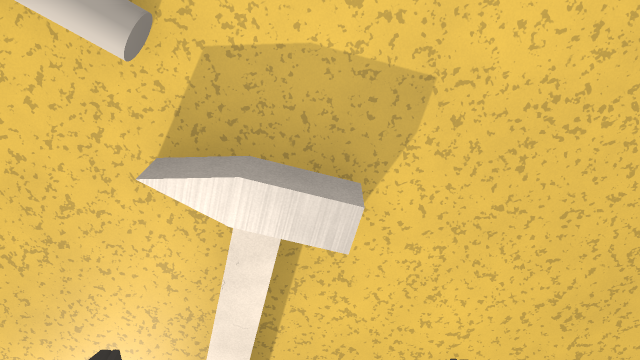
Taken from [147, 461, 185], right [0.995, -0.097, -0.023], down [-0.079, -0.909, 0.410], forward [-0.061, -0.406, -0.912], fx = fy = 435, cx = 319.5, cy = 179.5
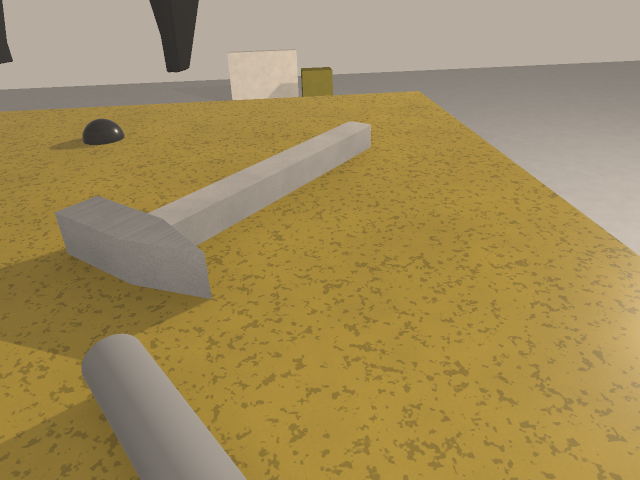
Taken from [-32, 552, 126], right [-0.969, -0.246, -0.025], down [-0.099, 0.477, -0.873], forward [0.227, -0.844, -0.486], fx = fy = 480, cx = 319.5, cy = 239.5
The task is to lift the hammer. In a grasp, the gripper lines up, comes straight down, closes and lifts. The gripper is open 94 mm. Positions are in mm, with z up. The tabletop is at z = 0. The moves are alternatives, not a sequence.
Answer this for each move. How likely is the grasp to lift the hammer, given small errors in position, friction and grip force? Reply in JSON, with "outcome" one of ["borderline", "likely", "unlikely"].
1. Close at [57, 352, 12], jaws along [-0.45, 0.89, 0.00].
{"outcome": "unlikely"}
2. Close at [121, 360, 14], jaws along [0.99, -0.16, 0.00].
{"outcome": "likely"}
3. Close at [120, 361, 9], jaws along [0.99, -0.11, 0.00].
{"outcome": "likely"}
